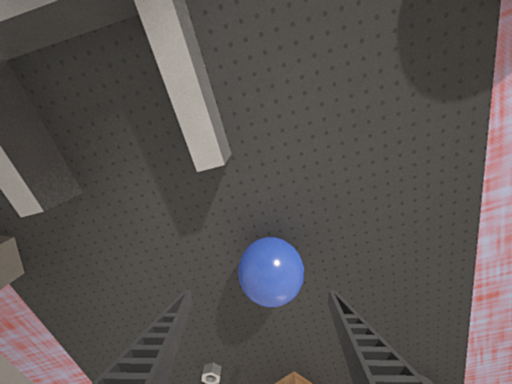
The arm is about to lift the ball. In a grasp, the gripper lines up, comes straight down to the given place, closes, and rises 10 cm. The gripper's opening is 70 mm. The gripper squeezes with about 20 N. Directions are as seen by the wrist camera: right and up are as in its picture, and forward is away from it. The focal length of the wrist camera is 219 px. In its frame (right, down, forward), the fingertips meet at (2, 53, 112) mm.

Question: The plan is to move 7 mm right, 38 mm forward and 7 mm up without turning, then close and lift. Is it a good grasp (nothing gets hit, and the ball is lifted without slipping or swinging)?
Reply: No.

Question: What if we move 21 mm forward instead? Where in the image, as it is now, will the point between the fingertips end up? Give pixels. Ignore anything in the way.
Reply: (259, 280)

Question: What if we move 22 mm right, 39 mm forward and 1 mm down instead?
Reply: (291, 270)
